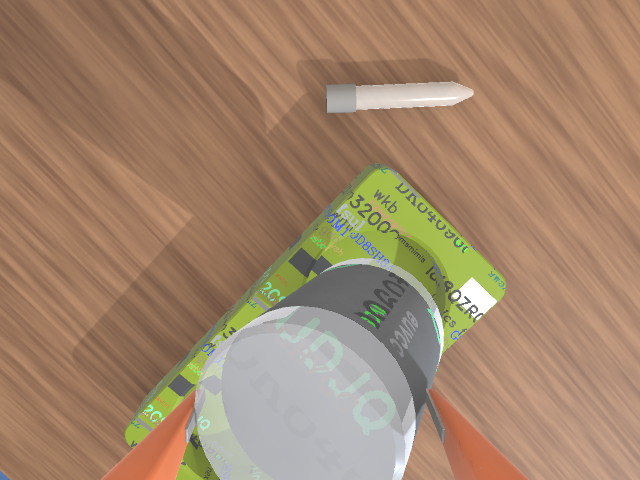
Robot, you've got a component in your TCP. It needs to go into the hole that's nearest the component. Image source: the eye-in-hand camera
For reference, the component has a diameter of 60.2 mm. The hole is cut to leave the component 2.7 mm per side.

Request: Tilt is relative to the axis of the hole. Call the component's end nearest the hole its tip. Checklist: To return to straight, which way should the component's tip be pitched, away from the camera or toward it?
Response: The tip should be pitched 8° toward the camera.
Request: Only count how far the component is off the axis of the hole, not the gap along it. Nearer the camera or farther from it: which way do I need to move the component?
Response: Nearer the camera.
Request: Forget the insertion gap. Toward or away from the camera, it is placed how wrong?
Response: Too far away from the camera
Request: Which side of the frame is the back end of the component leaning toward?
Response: Left
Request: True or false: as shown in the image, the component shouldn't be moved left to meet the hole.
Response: True
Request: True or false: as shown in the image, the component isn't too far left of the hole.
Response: False
